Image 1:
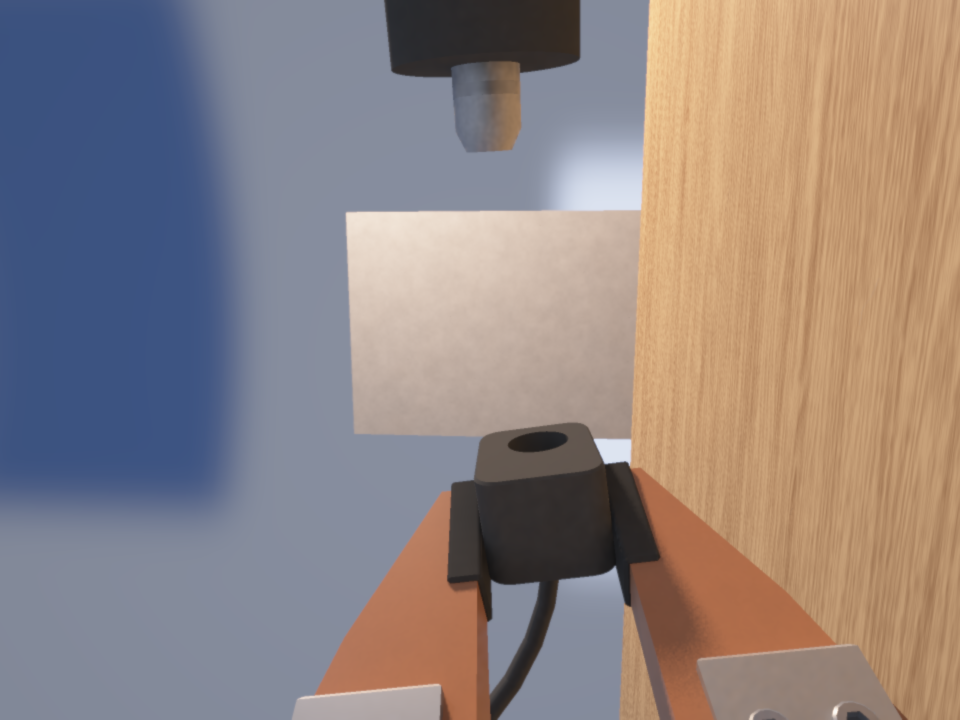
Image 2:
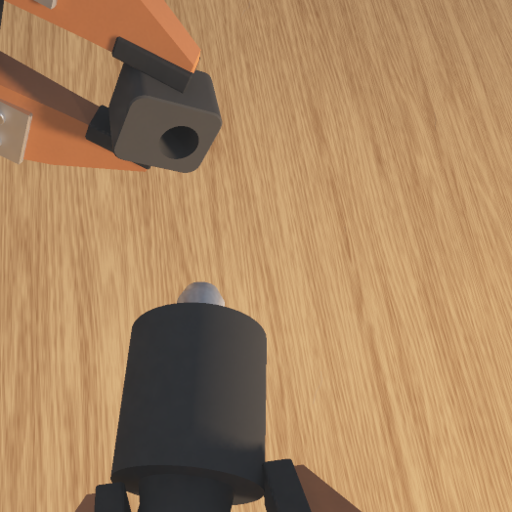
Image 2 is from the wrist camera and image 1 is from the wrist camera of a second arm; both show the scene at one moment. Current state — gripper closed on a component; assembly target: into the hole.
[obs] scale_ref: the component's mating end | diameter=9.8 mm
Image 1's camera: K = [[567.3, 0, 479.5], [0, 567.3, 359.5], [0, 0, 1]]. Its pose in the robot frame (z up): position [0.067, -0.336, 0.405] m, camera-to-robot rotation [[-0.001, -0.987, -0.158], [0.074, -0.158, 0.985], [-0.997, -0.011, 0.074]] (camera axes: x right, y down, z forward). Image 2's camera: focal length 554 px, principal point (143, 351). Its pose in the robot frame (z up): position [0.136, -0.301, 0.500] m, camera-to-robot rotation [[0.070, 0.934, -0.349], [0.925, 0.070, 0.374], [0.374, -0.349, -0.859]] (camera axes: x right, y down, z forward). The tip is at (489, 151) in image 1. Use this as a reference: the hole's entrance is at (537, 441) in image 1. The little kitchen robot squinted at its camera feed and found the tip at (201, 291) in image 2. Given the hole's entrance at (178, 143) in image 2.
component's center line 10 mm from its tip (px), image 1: (485, 77)
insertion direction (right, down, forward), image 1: [0.15, 0.97, 0.17]
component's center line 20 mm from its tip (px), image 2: (194, 377)
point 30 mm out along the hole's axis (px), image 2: (195, 234)
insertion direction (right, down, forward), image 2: [-0.10, -0.87, 0.48]
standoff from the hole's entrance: 46.9 mm
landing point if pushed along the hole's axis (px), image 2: (173, 137)
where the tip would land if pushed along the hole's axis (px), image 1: (530, 445)
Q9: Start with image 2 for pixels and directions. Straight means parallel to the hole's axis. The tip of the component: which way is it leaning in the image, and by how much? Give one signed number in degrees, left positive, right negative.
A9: -12°
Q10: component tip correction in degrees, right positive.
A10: -12
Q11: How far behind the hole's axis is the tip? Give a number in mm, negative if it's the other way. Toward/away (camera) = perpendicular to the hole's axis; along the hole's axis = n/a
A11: -2.0
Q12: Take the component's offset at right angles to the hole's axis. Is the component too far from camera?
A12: No
